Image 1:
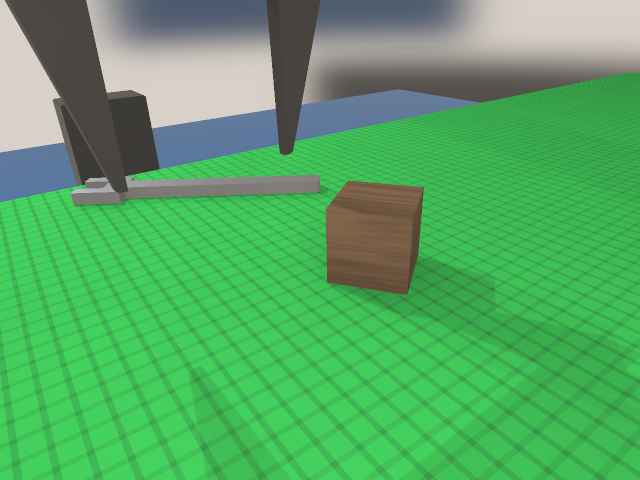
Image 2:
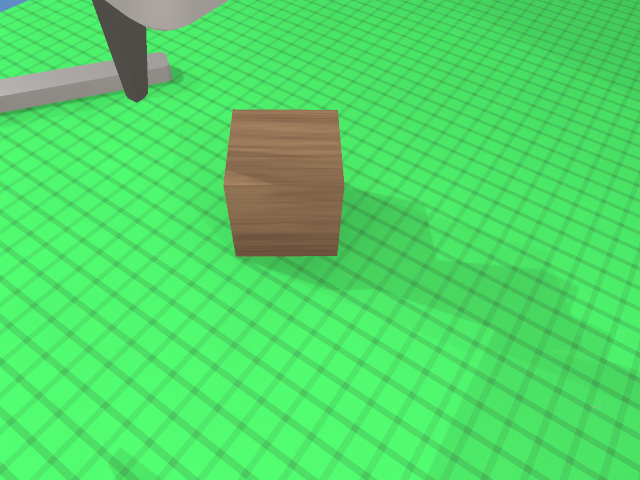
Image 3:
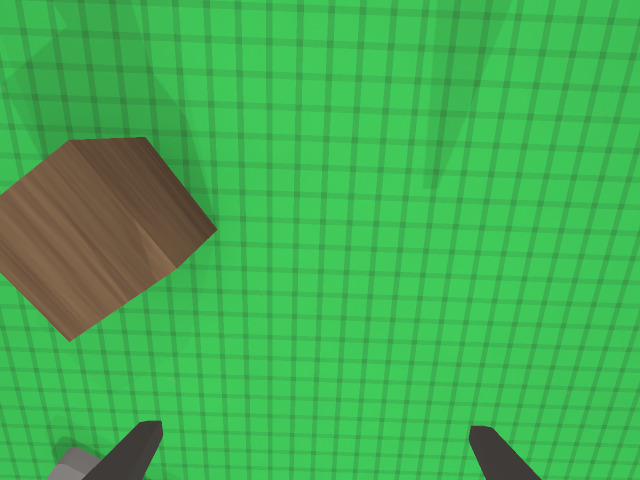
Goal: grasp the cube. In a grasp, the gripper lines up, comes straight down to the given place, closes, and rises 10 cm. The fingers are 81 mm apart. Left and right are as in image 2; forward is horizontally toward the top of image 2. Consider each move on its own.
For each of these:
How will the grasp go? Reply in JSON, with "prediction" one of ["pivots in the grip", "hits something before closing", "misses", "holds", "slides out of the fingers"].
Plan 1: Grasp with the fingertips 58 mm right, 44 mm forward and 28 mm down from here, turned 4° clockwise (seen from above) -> {"prediction": "slides out of the fingers"}
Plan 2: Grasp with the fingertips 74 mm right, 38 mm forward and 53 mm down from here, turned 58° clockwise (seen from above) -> {"prediction": "holds"}
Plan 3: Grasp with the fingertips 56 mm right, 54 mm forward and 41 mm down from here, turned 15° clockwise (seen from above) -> {"prediction": "slides out of the fingers"}
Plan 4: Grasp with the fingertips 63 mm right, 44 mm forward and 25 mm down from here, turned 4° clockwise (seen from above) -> {"prediction": "slides out of the fingers"}
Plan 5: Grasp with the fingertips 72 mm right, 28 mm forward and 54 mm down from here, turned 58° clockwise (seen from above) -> {"prediction": "holds"}
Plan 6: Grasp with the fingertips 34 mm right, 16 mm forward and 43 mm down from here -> {"prediction": "hits something before closing"}
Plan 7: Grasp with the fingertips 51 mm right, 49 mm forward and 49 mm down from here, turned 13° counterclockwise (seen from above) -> {"prediction": "slides out of the fingers"}
